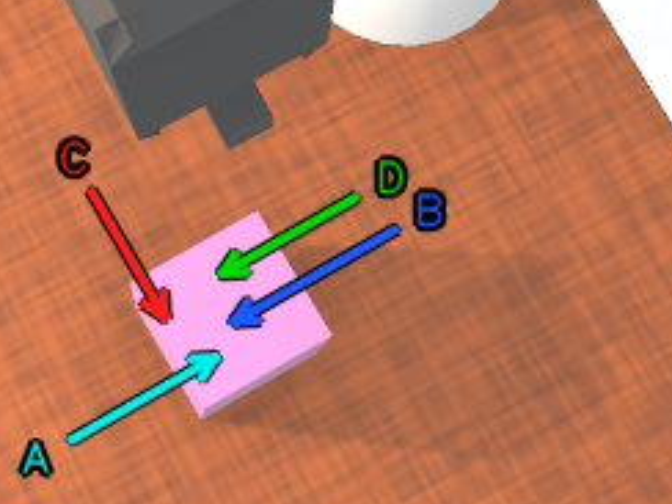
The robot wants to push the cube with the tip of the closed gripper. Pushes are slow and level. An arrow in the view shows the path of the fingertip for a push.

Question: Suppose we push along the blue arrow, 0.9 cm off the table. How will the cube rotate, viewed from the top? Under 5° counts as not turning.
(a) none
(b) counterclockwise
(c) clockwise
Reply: a

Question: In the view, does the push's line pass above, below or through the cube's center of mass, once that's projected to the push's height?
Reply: Through it

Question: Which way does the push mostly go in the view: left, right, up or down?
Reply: left

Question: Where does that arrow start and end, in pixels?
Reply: From (395, 229) to (234, 321)
